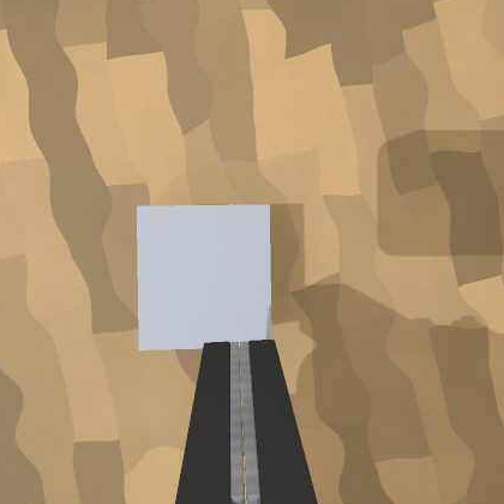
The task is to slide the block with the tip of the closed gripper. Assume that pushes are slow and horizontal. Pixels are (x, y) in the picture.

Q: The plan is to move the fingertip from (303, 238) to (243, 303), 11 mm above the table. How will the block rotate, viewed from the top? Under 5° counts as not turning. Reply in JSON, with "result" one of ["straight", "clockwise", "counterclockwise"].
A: {"result": "clockwise"}
